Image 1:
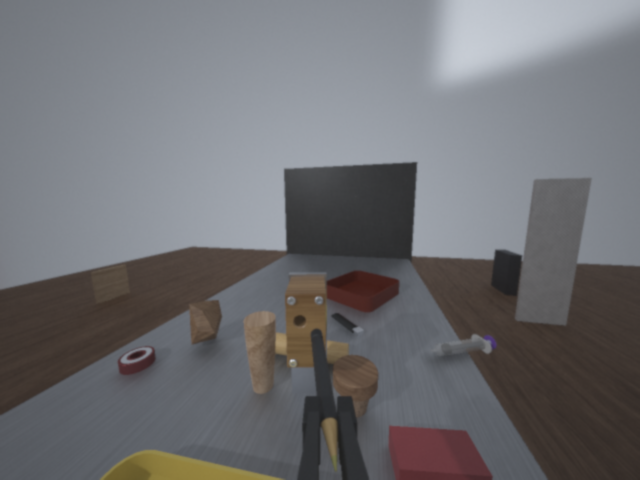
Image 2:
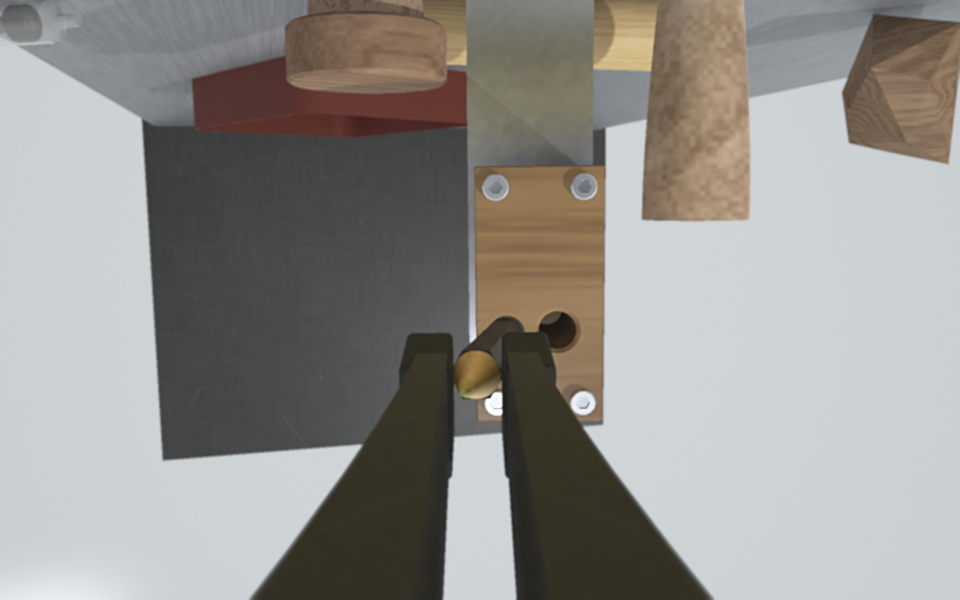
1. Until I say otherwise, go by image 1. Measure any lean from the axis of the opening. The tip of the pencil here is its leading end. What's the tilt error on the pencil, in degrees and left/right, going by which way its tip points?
6° left
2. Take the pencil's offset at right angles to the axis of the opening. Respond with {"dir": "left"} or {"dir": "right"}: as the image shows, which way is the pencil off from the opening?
{"dir": "right"}
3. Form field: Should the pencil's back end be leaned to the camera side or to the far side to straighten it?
The back end should be leaned 4° to the camera side.
